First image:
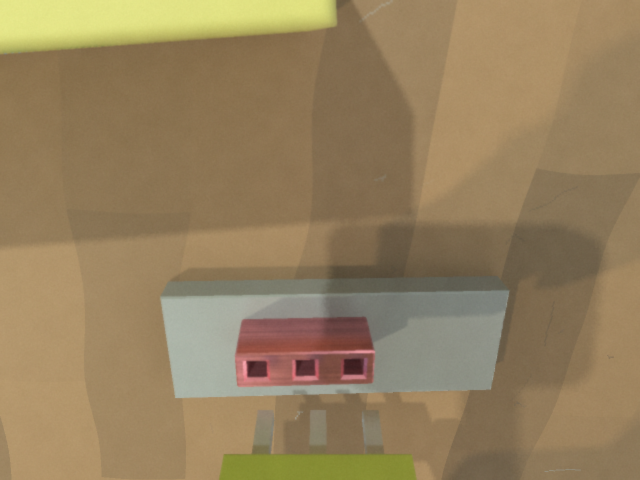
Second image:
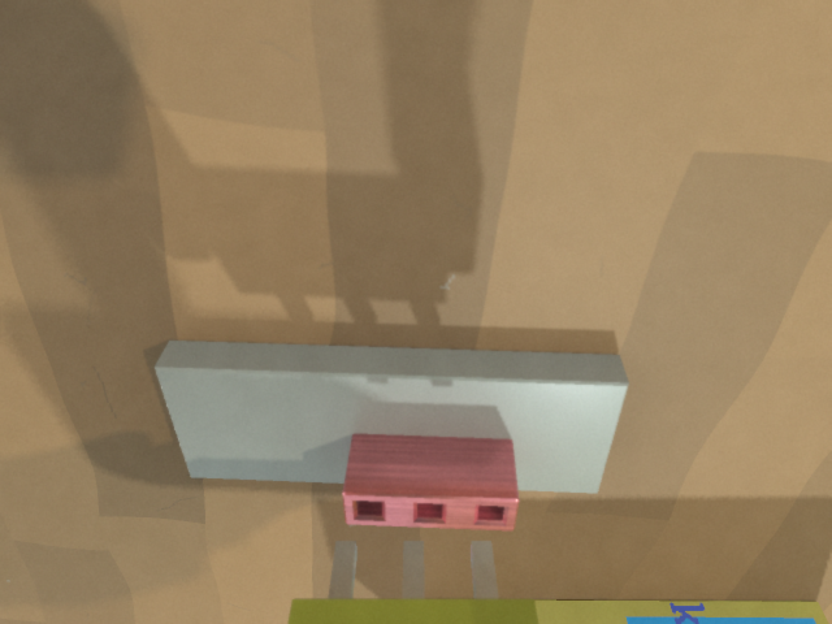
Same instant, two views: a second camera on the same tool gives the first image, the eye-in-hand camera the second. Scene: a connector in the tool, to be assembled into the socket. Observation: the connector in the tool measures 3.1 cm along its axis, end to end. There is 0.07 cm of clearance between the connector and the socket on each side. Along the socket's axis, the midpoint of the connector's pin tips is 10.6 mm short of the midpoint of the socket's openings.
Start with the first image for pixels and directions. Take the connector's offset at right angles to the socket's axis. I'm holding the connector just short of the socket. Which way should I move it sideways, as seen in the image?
Left.
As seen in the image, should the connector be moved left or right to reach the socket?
Left
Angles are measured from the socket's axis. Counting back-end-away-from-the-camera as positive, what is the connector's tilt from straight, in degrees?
6 degrees
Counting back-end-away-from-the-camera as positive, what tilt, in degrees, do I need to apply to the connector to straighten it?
-6 degrees
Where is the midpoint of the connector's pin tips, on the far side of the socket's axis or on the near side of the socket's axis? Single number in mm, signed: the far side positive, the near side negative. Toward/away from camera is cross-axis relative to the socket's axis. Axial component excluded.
+4.6
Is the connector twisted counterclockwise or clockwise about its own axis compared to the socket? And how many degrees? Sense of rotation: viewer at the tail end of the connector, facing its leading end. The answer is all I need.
0°
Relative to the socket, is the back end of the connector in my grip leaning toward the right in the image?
No
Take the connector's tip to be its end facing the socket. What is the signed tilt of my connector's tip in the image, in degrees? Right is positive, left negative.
3°
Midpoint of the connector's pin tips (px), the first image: (318, 415)
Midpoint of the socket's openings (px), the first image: (305, 369)
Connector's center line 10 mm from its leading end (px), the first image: (318, 453)
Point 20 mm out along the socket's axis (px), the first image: (307, 432)
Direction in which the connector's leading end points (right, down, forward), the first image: [0.00, -0.50, 0.87]
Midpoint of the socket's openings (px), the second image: (429, 513)
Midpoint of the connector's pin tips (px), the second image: (413, 547)
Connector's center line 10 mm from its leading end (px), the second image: (413, 598)
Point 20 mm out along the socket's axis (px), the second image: (426, 613)
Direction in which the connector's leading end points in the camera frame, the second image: [0.00, -0.50, 0.87]
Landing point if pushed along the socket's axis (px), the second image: (416, 498)
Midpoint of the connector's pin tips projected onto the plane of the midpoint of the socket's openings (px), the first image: (316, 384)
